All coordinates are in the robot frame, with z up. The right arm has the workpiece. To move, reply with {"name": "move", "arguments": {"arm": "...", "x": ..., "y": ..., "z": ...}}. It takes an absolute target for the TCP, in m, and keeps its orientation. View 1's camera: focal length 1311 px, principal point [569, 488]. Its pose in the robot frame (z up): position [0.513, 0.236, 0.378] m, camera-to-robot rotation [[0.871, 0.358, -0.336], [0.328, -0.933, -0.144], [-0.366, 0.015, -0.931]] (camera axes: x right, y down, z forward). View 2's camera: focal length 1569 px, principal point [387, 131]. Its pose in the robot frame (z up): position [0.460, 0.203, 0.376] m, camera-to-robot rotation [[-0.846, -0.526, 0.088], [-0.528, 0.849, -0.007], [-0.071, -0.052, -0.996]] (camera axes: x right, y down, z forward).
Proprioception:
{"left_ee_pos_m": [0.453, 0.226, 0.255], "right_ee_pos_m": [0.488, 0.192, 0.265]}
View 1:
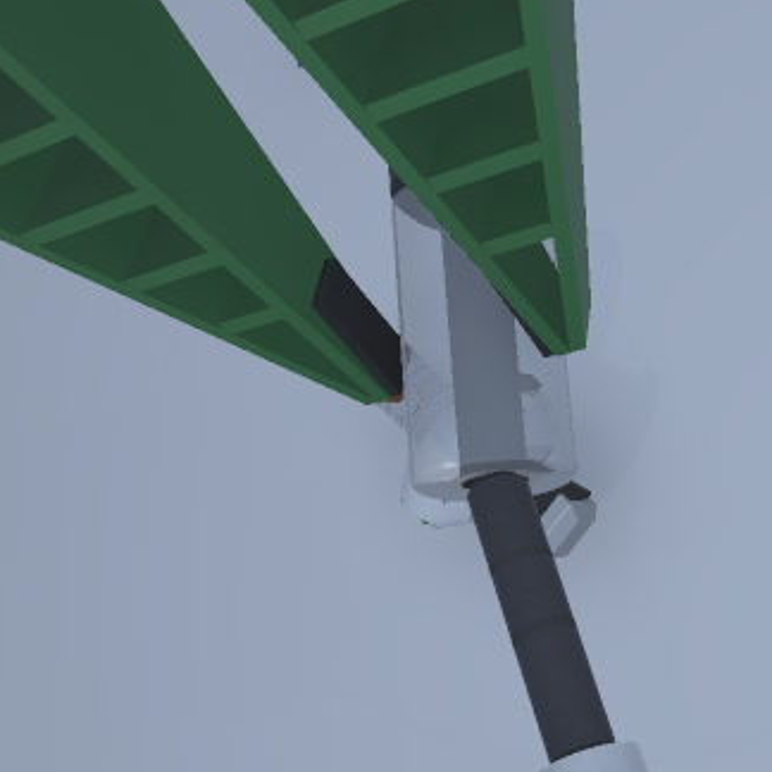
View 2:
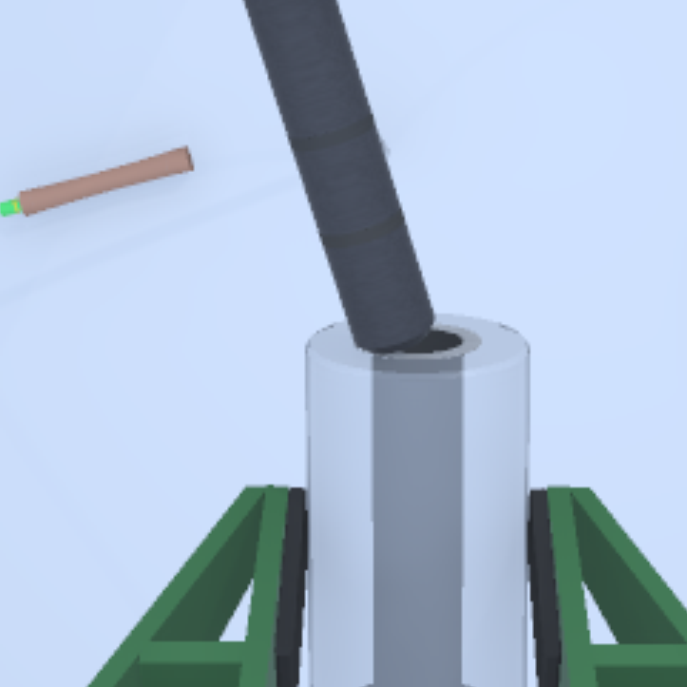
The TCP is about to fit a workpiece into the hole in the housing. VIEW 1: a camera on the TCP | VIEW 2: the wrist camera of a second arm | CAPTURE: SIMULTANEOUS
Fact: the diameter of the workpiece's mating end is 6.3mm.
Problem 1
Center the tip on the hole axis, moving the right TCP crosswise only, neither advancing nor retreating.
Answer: {"name": "move", "arguments": {"arm": "right", "x": 0.487, "y": 0.191, "z": 0.262}}
